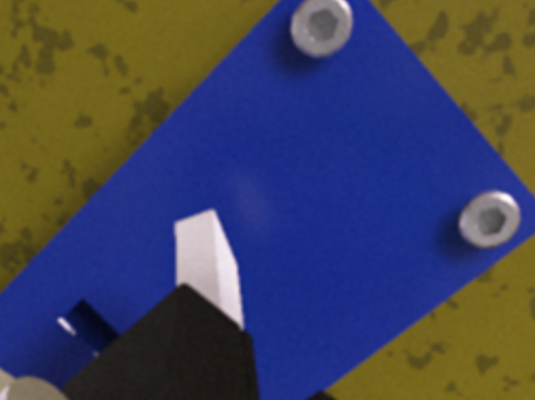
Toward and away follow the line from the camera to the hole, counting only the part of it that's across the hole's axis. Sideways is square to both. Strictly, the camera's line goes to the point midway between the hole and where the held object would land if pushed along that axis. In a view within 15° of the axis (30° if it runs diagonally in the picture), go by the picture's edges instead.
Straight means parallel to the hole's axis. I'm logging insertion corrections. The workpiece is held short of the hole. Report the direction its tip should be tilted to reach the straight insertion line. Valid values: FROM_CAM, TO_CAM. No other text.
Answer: FROM_CAM
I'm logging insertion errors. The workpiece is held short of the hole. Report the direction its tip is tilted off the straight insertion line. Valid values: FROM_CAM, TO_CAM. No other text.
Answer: TO_CAM
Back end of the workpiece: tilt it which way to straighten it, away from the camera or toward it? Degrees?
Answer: Toward the camera, 11.1°
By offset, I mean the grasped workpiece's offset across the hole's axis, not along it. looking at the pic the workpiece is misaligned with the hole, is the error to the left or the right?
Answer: to the right
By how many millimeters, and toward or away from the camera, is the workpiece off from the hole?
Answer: 23.2 mm toward the camera.
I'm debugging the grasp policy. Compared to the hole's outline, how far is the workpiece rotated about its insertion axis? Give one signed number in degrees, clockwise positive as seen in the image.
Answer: 24.2°
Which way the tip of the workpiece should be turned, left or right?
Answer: It should be turned to the right.
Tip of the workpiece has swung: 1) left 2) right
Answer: 1
